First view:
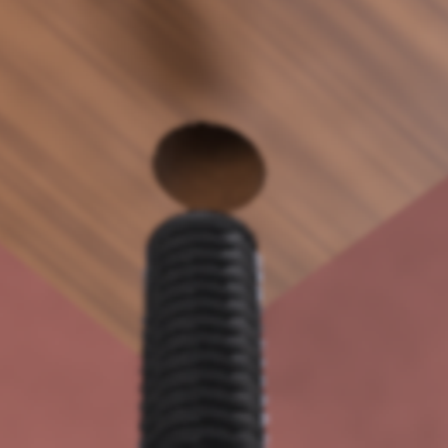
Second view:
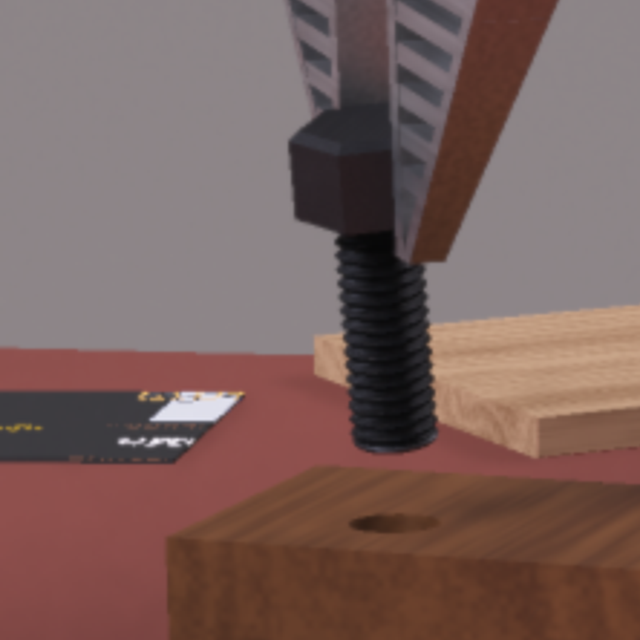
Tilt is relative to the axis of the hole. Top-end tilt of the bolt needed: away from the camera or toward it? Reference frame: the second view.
The top end needs tilting 10° away from the camera.
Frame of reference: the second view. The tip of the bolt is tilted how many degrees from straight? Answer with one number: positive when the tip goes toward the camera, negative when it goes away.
-10°
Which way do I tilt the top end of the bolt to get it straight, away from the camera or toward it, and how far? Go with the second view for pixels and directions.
Away from the camera, 10 degrees
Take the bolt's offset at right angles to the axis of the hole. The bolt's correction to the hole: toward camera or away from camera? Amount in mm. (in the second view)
Away from camera, 1 mm.
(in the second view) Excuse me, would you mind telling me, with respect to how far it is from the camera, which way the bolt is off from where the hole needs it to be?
Too near the camera
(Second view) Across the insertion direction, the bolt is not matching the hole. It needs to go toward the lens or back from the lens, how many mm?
Back from the lens, 1 mm.
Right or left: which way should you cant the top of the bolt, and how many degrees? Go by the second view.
Right, 4 degrees
